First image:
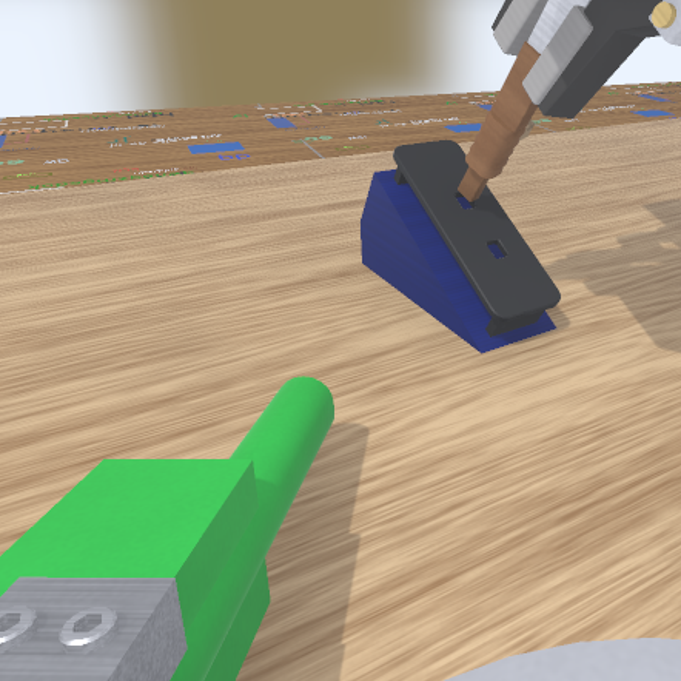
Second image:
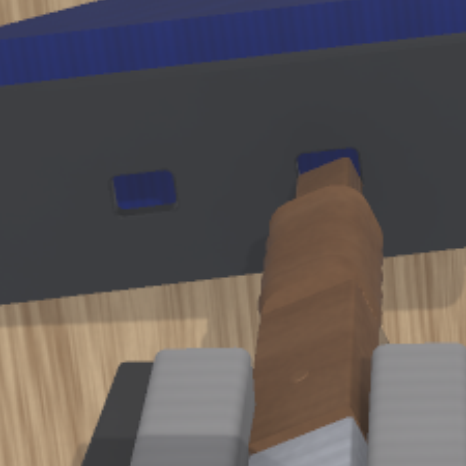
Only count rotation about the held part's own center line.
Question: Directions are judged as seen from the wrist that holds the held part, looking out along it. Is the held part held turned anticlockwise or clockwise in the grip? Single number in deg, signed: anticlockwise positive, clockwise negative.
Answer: 22
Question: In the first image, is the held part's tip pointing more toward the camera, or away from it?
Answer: Away
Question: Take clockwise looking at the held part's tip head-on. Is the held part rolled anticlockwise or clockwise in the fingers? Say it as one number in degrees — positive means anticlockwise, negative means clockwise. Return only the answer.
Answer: -22
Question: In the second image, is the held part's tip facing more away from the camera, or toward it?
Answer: Away
